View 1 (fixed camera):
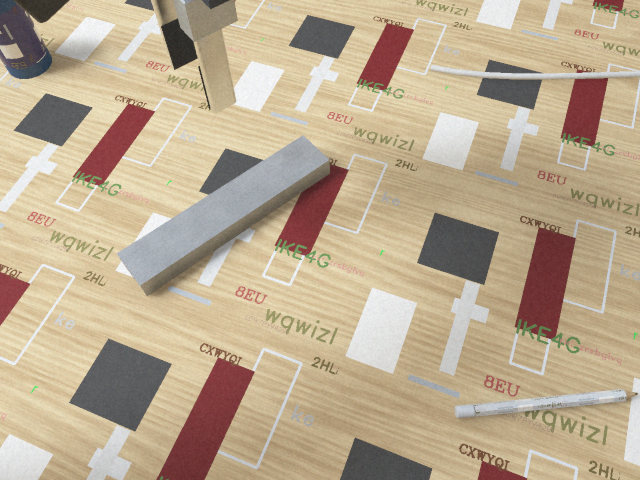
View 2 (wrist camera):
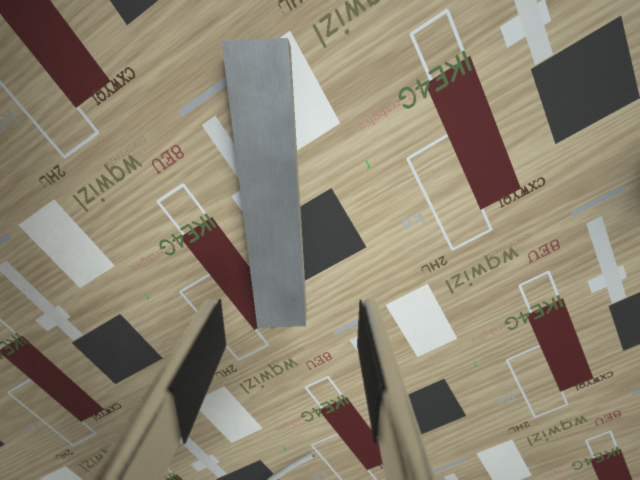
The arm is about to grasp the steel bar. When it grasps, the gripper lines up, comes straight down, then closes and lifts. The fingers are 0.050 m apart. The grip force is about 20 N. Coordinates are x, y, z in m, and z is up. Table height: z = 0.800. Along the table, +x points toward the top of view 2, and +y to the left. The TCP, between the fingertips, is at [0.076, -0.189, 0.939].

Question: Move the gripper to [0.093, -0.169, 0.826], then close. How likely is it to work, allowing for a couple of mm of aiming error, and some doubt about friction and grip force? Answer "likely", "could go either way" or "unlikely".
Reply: unlikely

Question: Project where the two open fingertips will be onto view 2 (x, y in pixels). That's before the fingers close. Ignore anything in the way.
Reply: [238, 204] and [310, 205]
